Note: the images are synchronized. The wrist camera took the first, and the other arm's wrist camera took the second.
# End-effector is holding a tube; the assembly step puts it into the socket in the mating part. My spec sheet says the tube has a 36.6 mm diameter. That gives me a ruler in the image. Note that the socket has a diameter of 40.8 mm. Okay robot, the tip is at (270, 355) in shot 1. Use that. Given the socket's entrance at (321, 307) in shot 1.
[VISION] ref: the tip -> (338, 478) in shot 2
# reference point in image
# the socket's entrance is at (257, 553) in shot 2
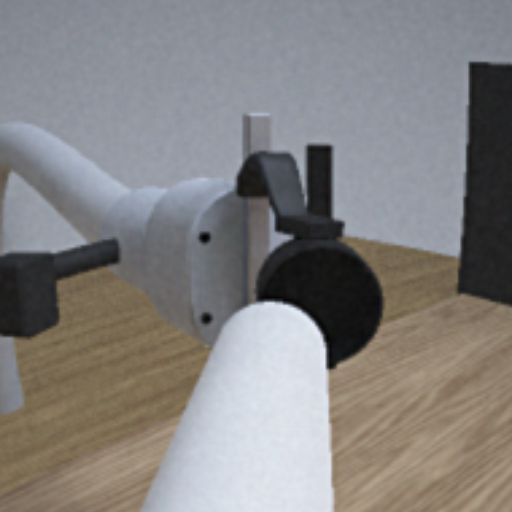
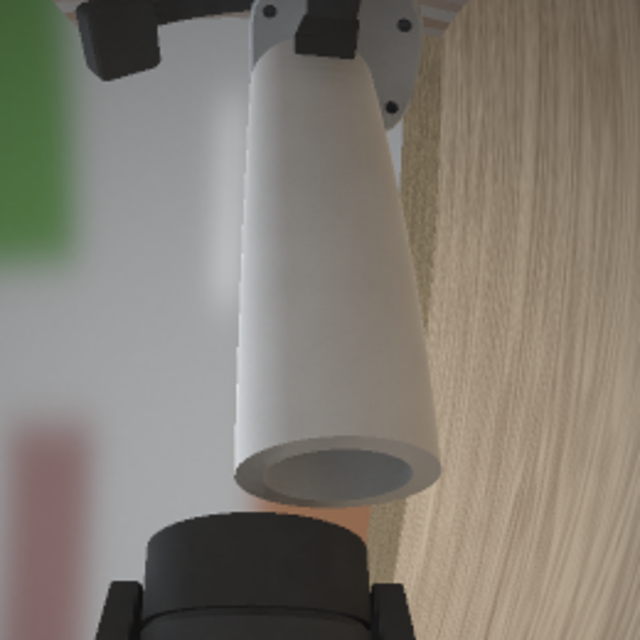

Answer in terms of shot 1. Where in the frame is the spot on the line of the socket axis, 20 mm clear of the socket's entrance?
(329, 324)

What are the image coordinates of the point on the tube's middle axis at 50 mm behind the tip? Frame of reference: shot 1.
(258, 420)

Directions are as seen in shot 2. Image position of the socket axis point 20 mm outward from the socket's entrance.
(258, 463)

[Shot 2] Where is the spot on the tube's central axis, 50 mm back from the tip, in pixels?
(326, 261)

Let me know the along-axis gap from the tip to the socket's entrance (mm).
8 mm

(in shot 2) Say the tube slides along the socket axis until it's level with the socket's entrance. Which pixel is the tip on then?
(340, 521)

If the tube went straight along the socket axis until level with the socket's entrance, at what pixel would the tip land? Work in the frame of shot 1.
(269, 347)

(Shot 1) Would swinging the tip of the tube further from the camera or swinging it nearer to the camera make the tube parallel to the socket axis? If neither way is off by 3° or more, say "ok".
ok

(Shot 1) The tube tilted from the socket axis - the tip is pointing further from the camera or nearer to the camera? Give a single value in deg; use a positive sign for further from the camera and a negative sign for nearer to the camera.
2

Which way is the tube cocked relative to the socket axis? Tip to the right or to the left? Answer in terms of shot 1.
right

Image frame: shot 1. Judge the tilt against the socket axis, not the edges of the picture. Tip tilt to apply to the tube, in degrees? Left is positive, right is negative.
+6°

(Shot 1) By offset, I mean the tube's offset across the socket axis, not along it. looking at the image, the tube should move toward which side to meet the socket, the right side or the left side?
the right side

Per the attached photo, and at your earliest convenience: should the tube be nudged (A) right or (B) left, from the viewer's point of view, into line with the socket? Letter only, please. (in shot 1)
A

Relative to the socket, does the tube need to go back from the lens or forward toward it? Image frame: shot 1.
Forward toward the lens, 9 mm.

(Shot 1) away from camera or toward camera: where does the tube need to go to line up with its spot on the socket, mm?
toward camera, 9 mm

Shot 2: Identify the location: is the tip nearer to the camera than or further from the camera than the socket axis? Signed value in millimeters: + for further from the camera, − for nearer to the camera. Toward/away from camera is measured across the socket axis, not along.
-16

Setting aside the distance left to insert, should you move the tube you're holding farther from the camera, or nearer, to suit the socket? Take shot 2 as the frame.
Farther
